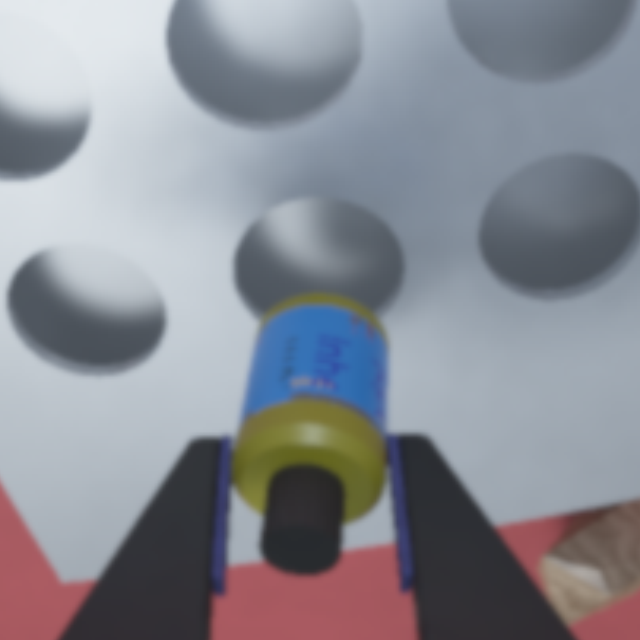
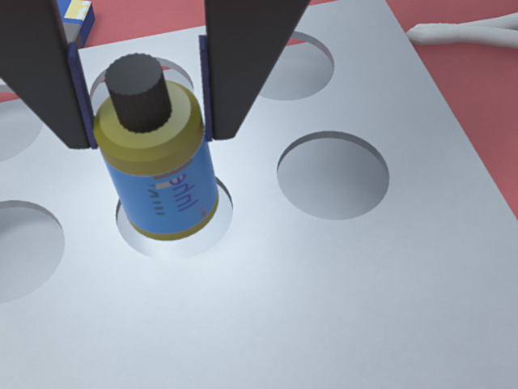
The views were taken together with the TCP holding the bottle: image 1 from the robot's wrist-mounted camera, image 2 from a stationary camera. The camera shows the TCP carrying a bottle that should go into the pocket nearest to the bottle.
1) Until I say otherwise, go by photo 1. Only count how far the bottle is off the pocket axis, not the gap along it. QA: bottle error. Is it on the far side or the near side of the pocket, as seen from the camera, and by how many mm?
Far side, 7 mm
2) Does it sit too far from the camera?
Yes.
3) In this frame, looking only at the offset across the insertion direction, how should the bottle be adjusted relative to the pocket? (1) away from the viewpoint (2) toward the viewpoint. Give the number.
2
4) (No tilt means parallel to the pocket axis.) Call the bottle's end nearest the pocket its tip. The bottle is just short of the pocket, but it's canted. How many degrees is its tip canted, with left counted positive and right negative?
-5°
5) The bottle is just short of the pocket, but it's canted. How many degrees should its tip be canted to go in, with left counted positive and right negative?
+5°
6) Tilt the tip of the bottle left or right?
Left
